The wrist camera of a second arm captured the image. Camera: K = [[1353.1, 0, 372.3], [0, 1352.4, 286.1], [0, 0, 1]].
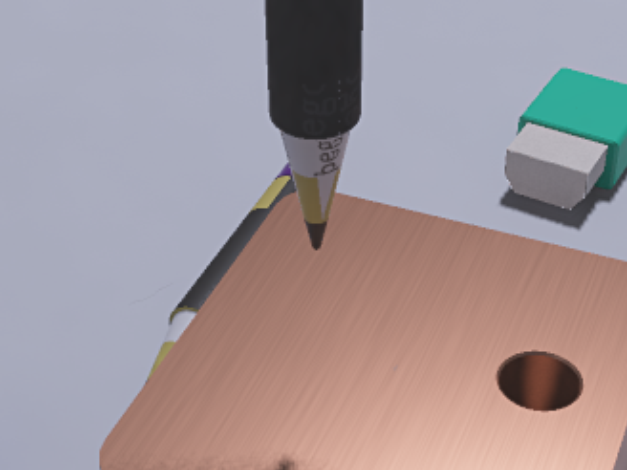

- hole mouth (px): (539, 380)
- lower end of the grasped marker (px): (316, 247)
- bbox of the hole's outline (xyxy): [499, 352, 580, 409]
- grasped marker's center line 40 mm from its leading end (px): (314, 25)
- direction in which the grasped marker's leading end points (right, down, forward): [-0.02, 0.72, 0.69]
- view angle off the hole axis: 47°
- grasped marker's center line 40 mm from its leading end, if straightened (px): (315, 14)
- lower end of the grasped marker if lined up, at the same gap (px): (560, 233)
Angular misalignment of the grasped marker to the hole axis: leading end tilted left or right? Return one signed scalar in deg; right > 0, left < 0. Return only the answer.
0
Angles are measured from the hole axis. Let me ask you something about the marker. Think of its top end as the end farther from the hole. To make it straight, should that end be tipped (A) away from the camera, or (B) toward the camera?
A
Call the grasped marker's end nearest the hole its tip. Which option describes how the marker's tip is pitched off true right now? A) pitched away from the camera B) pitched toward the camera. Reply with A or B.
A
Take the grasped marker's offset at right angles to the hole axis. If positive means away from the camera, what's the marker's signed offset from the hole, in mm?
-8 mm
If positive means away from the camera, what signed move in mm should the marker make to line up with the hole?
+8 mm
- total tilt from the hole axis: 4°
